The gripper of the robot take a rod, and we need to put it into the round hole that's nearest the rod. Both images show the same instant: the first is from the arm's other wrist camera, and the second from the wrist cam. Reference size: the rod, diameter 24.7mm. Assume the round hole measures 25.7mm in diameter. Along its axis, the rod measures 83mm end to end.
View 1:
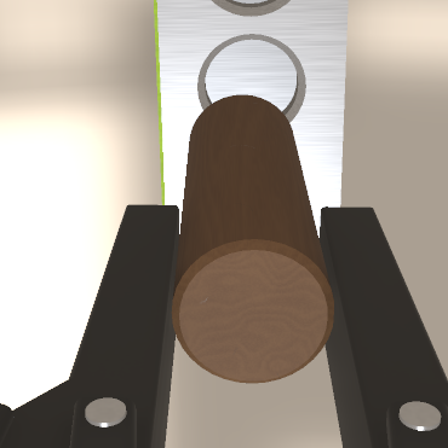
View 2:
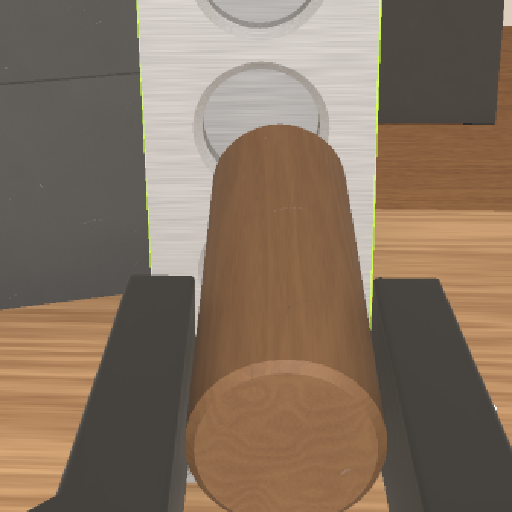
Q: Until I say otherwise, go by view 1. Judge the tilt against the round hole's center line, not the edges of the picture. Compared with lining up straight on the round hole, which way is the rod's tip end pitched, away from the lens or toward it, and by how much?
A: Away from the lens, 2°
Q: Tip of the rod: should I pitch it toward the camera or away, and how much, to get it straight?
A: Toward, 2°
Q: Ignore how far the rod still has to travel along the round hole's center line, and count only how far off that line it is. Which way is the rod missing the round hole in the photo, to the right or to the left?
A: It's missing it to the left.
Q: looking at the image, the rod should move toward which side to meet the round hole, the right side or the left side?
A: the right side
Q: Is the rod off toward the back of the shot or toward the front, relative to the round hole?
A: Toward the back
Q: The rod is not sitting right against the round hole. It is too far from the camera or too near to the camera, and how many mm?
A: Too far from the camera, by 1.9 mm.
